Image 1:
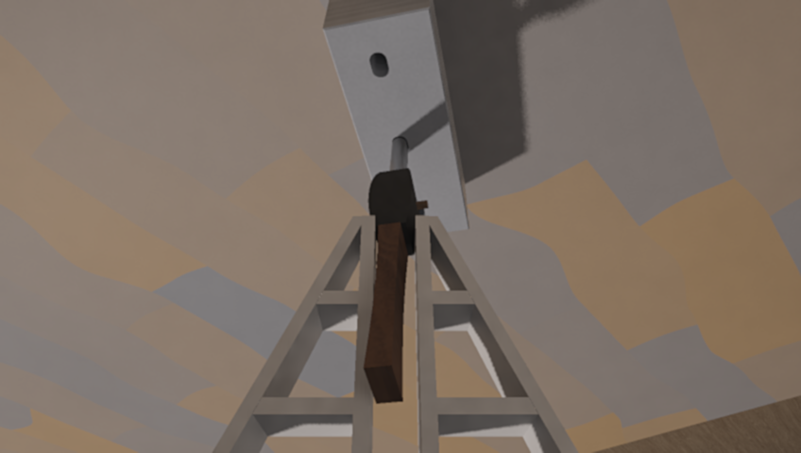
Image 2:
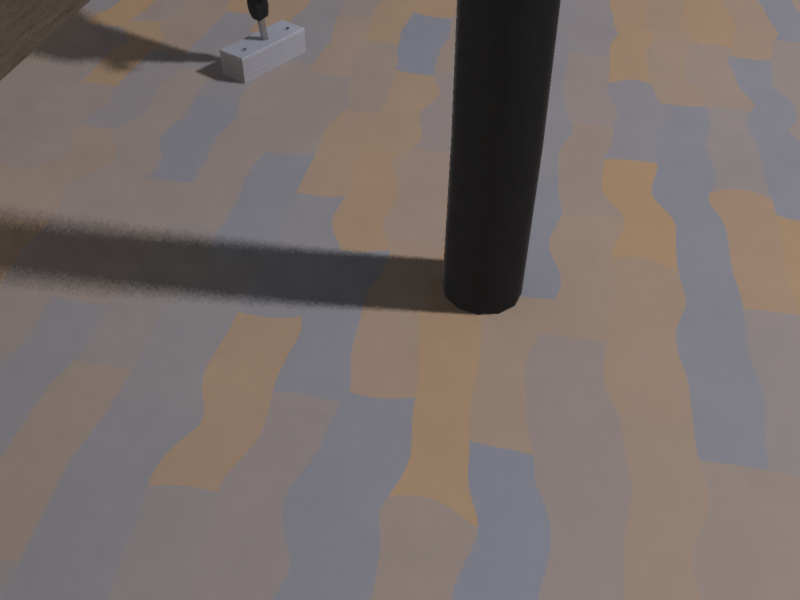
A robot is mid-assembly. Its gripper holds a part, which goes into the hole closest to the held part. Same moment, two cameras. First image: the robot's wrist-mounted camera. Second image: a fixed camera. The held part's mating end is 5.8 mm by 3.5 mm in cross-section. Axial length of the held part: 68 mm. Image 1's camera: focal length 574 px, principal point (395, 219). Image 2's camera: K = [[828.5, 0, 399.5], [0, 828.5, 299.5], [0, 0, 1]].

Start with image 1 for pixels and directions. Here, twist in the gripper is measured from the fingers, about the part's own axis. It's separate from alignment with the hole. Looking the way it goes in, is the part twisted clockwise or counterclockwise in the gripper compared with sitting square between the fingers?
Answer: It's twisted counterclockwise in the gripper.
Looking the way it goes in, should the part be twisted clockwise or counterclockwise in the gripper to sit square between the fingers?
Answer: It should be twisted clockwise in the gripper.
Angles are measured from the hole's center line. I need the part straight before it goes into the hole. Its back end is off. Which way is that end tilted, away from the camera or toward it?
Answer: Toward the camera.
